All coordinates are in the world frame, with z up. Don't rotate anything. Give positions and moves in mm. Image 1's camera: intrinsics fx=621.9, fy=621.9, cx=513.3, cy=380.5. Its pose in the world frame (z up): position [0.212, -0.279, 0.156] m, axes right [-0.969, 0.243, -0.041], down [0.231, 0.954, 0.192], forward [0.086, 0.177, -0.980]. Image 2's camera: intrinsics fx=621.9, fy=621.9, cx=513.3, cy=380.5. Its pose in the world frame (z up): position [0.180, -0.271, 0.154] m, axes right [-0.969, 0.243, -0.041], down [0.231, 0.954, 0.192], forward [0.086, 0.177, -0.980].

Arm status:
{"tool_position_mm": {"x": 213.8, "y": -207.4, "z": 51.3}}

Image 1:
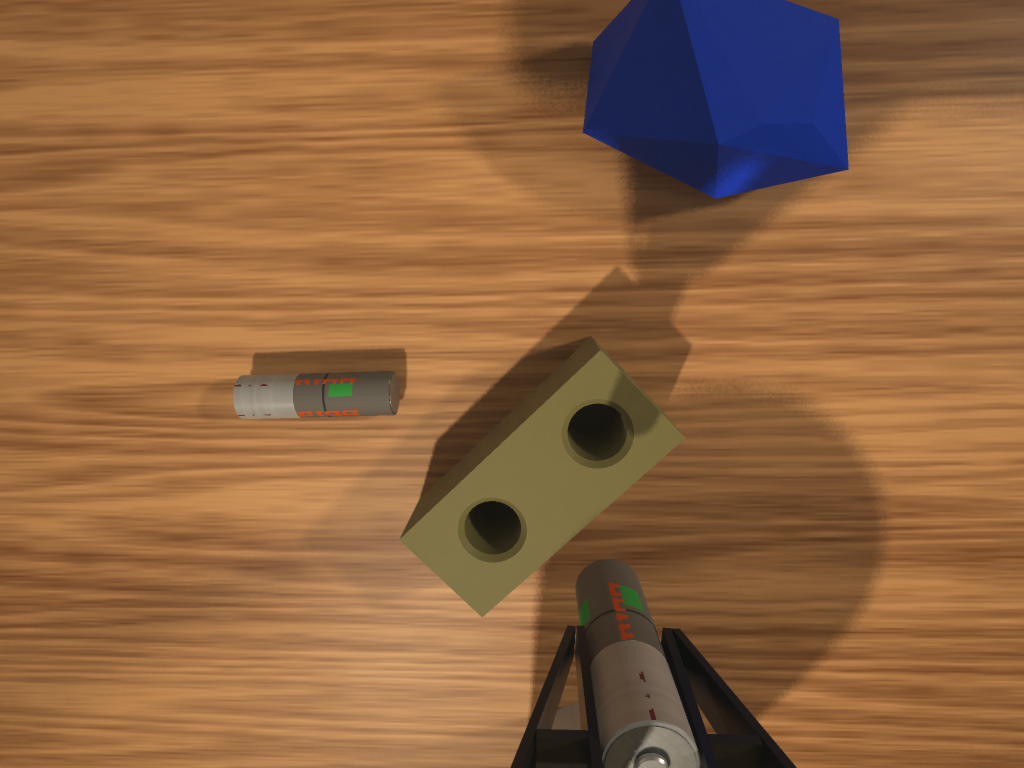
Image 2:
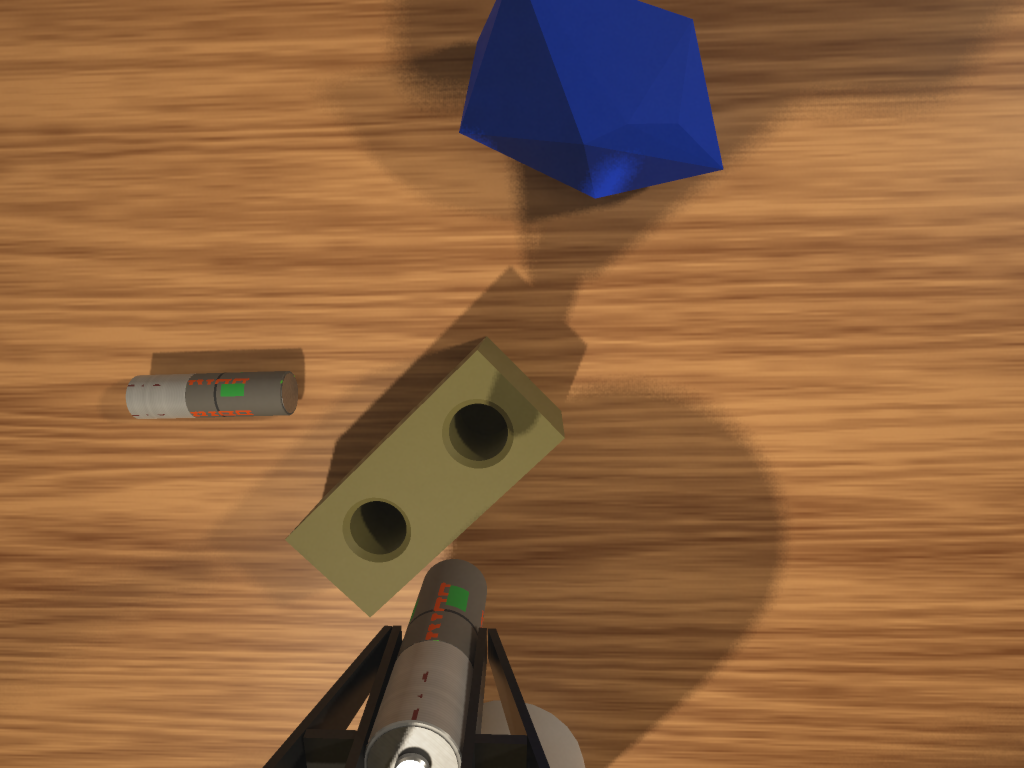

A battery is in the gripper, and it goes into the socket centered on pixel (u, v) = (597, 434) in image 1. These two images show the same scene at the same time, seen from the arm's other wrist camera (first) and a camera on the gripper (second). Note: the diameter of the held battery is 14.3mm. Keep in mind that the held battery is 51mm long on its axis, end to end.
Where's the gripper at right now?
{"x": 213.8, "y": -207.4, "z": 51.3}

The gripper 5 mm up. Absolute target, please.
{"x": 213.8, "y": -207.4, "z": 56.3}
